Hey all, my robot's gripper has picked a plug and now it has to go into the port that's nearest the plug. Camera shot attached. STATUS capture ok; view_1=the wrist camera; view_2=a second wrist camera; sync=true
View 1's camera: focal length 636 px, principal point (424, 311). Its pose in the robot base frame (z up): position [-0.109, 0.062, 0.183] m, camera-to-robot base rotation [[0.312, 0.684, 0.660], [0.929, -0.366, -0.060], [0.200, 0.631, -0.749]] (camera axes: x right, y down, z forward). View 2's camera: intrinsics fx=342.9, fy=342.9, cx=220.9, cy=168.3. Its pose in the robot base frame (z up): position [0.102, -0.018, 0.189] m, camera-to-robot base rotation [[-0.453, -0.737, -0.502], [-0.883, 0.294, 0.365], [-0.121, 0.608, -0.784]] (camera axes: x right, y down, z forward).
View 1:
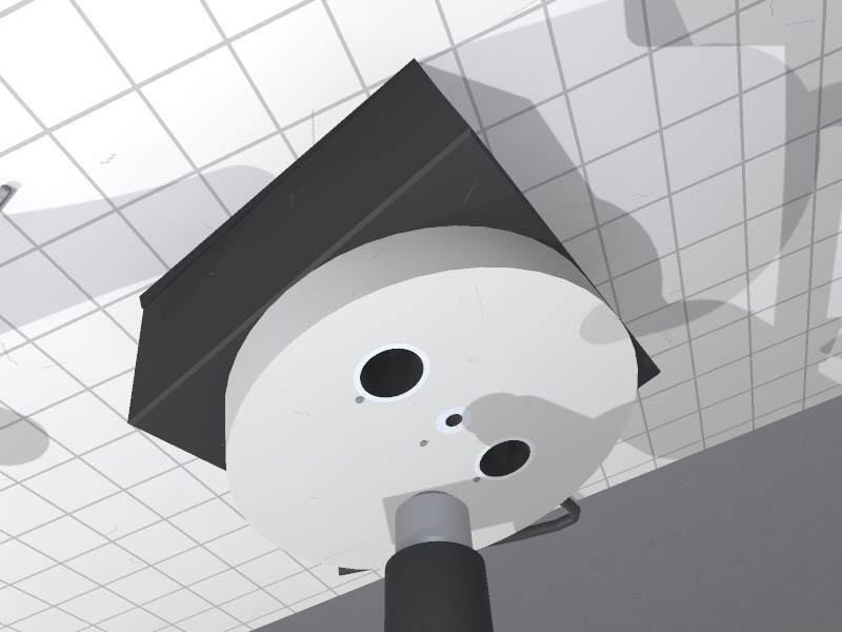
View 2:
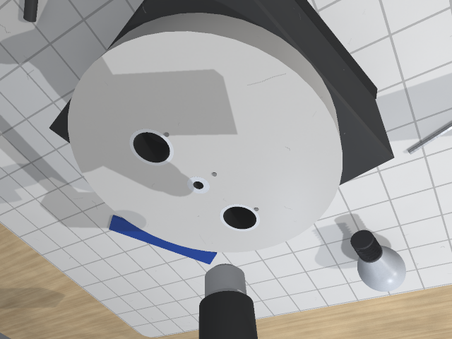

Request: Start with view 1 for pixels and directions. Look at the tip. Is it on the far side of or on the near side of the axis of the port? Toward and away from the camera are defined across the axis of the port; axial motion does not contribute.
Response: far side

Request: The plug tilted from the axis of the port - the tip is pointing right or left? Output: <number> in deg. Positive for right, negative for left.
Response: 12
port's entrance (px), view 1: (392, 373)
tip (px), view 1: (431, 506)
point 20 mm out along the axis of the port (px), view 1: (412, 434)
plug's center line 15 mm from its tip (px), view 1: (435, 574)
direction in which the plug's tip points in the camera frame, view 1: [-0.04, -0.62, 0.78]
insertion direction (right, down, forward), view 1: [-0.26, -0.59, 0.77]
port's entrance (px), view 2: (239, 218)
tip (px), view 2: (224, 272)
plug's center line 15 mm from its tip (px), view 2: (226, 308)
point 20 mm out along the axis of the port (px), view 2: (233, 253)
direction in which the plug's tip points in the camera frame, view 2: [-0.04, -0.62, 0.78]
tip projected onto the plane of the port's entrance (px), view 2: (236, 207)
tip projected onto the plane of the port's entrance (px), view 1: (395, 394)

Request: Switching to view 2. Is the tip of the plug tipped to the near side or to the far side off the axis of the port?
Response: far side

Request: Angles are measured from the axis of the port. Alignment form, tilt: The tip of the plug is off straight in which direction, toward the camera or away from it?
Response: The tip is off straight by 4° away from the camera.

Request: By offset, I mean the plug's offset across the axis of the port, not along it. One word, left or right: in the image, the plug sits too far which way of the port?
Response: left
